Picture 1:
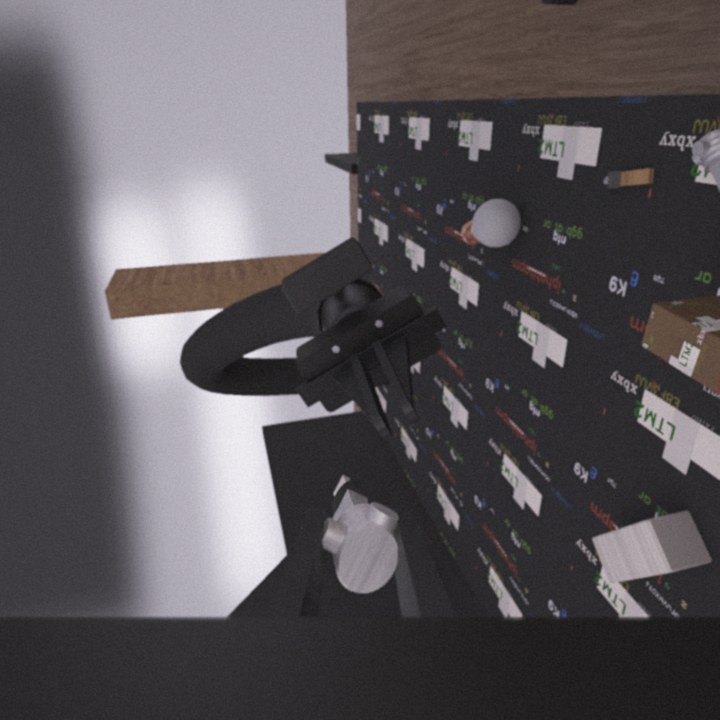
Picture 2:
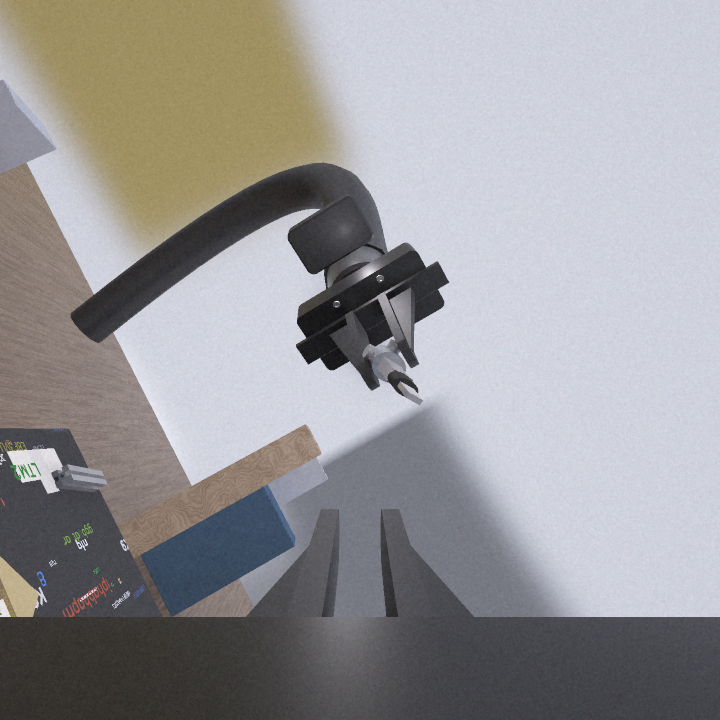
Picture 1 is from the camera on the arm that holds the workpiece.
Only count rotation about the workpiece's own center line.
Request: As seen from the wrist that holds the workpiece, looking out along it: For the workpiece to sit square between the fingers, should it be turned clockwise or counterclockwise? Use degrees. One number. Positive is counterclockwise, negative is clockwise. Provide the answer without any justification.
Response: 27
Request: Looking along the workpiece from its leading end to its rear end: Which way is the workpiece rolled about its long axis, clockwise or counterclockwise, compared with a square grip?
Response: counterclockwise
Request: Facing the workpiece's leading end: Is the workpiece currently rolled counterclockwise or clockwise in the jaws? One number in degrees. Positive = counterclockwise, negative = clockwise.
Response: 27
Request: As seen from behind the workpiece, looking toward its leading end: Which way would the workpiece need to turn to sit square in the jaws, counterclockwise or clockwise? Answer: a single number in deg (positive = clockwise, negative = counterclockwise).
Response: -27
